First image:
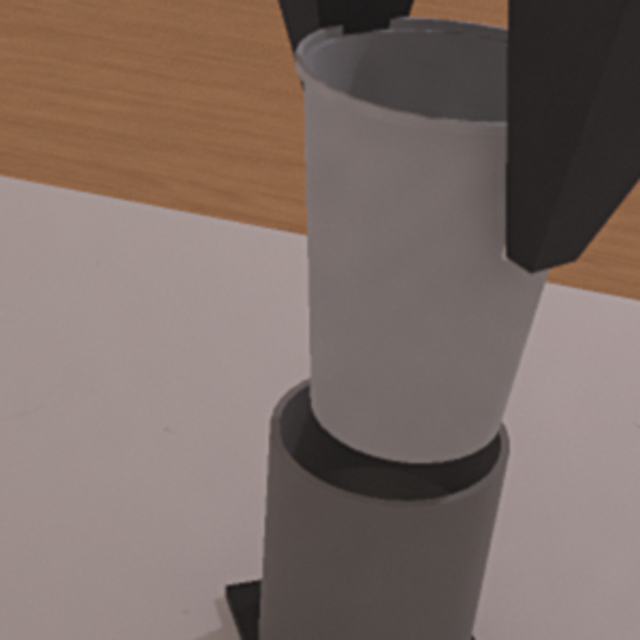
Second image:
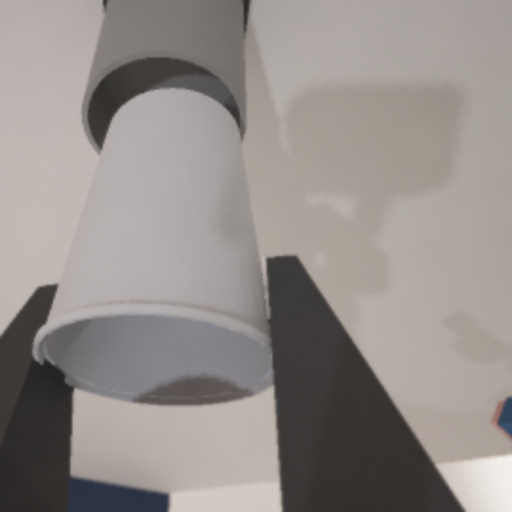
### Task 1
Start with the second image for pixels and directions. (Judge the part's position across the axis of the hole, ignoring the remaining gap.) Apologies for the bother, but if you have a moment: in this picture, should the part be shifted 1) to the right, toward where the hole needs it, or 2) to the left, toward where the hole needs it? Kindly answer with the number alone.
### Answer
2
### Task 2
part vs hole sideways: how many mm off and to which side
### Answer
4 mm, right
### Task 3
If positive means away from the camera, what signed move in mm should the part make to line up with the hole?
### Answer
+2 mm
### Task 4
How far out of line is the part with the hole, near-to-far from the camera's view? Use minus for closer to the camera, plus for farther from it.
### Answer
-2 mm
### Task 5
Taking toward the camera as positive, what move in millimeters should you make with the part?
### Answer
-2 mm
